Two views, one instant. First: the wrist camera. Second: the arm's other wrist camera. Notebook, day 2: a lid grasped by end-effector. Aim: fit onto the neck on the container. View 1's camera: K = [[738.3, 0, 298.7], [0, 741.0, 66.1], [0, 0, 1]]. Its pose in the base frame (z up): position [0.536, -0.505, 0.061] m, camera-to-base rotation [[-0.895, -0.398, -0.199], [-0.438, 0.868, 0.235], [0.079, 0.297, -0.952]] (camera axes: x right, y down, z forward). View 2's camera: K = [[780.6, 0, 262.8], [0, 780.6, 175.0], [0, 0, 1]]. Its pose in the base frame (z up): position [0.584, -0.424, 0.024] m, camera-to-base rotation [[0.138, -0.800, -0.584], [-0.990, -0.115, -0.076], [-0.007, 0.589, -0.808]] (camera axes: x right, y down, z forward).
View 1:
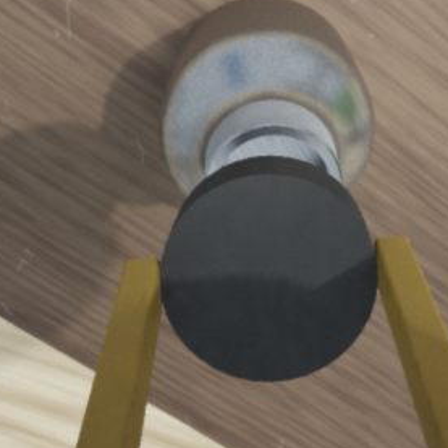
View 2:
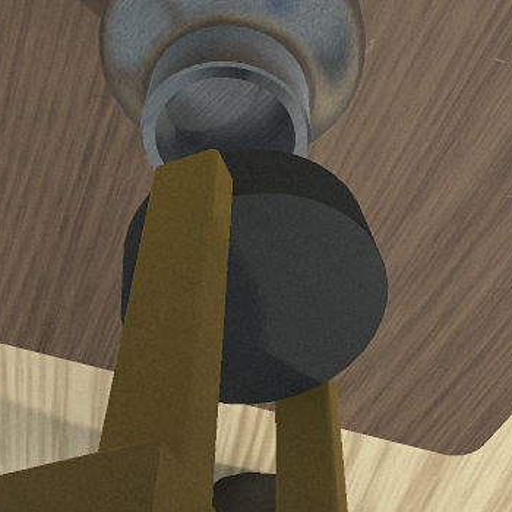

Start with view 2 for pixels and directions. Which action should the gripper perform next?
Swing the lid's tail end 7.2° to the left and 6.2° further from the camera, pivoting on its leading end. Shift the lid 5.6 mm to the left and 5.2 mm further from the camera. Then push it straight on.
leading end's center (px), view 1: (270, 252)
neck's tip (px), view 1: (273, 188)
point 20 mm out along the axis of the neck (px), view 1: (277, 226)
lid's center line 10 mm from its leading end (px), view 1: (269, 272)
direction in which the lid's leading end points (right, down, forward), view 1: [-0.03, -0.14, 0.99]
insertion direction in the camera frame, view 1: [-0.08, -0.30, 0.95]
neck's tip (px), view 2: (225, 139)
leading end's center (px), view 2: (247, 255)
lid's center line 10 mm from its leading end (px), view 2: (254, 293)
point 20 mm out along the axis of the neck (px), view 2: (220, 195)
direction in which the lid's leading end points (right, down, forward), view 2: [-0.13, -0.50, 0.86]
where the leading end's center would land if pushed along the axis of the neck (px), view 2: (252, 120)
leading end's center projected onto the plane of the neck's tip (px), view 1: (263, 164)
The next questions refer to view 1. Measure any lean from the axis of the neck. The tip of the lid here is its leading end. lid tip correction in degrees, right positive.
-2.4
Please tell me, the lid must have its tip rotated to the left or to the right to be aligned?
To the left.
